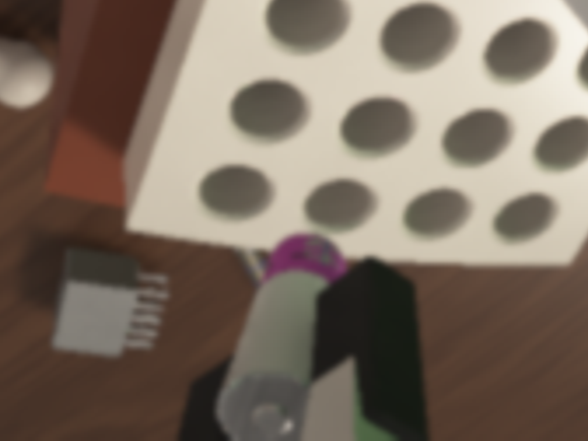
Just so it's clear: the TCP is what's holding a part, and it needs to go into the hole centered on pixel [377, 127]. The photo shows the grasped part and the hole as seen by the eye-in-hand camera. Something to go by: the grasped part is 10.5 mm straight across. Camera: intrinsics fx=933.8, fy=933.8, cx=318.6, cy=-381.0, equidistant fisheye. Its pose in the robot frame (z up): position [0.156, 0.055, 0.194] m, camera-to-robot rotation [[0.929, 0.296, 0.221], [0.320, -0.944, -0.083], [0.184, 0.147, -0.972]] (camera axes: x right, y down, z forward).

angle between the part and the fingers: 15°

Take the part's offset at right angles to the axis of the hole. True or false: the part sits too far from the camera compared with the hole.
False

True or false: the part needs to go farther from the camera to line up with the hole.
True
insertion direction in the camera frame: [-0.18, -0.15, 0.97]

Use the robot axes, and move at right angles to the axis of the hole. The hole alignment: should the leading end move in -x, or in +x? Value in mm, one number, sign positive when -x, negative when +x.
-15.9

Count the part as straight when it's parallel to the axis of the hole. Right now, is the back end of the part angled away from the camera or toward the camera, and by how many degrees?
Toward the camera, 29 degrees

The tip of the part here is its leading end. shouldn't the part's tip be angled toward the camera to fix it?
yes

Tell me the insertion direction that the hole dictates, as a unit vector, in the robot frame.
[0.00, 0.00, -1.00]

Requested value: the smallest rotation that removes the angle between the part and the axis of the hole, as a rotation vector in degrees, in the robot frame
[21, 22, 0]
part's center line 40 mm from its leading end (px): [276, 397]

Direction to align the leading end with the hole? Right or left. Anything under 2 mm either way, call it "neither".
right

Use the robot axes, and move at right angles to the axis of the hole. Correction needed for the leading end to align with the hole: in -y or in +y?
+y
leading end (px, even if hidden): [307, 264]
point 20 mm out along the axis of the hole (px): [408, 207]
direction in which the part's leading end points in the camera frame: [0.06, 0.31, 0.95]
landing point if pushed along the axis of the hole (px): [276, 139]
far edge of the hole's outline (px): [383, 152]
